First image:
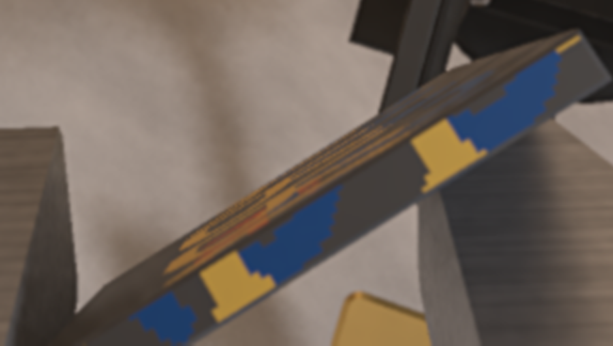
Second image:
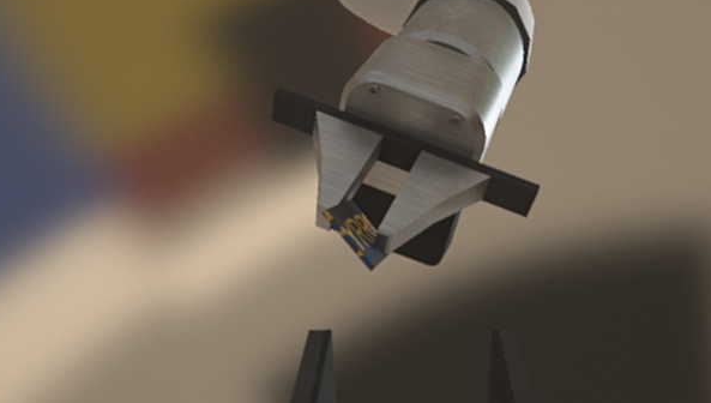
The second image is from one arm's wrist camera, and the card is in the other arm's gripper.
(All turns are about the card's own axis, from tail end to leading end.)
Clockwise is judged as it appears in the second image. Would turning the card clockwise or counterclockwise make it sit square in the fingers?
counterclockwise
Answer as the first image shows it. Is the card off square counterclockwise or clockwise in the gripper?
counterclockwise
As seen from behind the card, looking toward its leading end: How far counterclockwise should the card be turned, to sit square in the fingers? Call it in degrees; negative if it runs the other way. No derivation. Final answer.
-29
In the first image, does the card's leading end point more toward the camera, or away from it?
away
